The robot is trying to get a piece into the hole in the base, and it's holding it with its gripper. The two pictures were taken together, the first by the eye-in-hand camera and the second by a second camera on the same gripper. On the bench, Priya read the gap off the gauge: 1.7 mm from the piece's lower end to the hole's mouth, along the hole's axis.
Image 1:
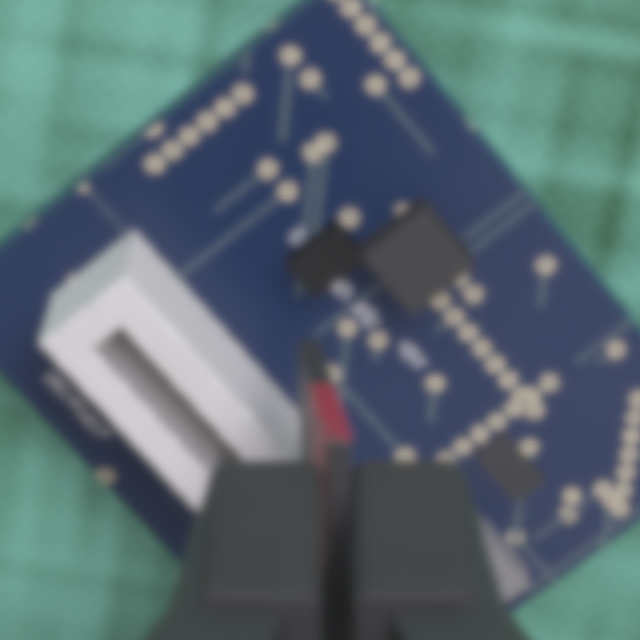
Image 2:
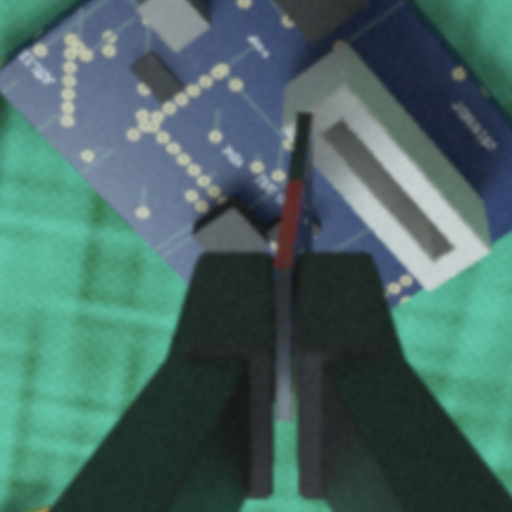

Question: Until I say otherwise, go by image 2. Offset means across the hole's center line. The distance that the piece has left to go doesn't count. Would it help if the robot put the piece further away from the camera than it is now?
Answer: Yes
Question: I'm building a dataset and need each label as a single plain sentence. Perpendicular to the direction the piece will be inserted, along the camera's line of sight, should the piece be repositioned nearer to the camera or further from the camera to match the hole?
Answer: It should be repositioned further from the camera.
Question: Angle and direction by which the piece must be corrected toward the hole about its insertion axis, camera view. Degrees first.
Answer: 39° counterclockwise
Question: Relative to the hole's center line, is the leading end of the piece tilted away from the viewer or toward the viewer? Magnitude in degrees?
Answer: 7° toward
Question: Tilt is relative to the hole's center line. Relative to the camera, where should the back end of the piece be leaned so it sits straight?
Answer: Toward the camera
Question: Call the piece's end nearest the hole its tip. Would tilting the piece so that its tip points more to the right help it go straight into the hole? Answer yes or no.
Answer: no
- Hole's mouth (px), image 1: (192, 432)
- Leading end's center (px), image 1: (310, 457)
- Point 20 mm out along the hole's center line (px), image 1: (184, 526)
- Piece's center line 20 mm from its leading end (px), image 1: (327, 528)
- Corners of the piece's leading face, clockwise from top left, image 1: (297, 339), (319, 339), (322, 571), (301, 572)
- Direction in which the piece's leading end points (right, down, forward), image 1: [-0.09, -0.16, 0.98]
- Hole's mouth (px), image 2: (389, 192)
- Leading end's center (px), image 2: (305, 184)
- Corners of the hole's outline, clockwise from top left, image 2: (320, 134), (342, 119), (455, 248), (434, 262)
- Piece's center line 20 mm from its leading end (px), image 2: (292, 281)
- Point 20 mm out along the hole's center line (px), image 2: (395, 272)
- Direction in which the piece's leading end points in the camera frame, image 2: [0.09, -0.51, 0.86]
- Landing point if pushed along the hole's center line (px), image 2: (305, 178)
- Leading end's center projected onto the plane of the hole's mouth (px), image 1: (309, 450)
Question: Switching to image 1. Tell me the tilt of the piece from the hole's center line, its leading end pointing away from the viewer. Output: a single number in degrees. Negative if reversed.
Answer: 7
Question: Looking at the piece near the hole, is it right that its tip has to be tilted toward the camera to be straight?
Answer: Yes
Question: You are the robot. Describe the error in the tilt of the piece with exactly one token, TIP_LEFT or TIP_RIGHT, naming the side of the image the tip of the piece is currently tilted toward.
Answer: TIP_LEFT
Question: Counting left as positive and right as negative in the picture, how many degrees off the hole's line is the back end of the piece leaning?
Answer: -3°
